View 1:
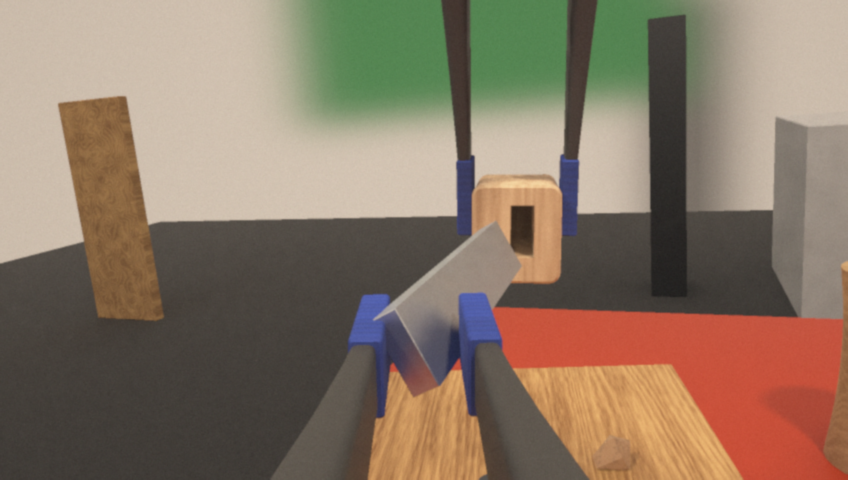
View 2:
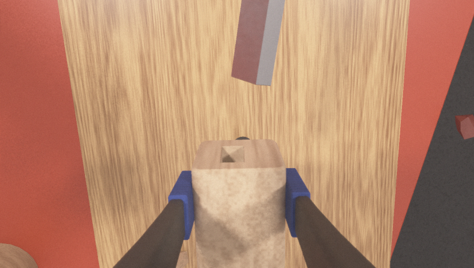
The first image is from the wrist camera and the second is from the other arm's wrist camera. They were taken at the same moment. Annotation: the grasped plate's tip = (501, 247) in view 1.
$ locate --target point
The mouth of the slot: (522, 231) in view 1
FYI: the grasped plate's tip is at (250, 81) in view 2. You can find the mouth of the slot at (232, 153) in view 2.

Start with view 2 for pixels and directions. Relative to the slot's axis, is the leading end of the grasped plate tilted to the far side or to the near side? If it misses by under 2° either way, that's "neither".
neither
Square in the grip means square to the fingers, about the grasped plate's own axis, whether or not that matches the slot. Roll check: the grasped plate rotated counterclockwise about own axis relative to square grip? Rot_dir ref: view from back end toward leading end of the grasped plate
Yes
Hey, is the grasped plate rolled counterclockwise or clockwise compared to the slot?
Counterclockwise
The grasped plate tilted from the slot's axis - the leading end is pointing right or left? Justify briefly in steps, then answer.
Leading end at (250, 81)
20 mm back along its center line: (259, 20)
If it were straight, that would be at (249, 19)
The difference has a component of 10.2 px right
At about 3.06 px/mm, that's 10.2 / 3.06 = 3.3 mm
Its back end leans asin(3.3 / 20) = 9° that way, so its leading end points left
Final answer: Left
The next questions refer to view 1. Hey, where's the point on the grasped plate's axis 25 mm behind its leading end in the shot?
(483, 266)
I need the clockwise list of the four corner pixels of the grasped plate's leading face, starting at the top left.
(480, 229), (496, 220), (522, 265), (505, 274)
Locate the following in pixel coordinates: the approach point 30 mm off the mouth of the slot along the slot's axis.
(522, 250)
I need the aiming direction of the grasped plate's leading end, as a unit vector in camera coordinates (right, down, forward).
[0.30, -0.20, 0.93]
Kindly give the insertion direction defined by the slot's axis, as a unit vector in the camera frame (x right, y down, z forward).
[0.14, -0.20, 0.97]
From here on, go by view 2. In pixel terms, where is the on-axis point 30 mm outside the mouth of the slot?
(230, 69)
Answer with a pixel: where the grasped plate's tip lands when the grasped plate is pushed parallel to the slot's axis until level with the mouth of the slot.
(251, 153)
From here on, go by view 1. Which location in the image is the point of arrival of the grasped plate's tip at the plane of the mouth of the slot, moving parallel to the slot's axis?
(502, 231)
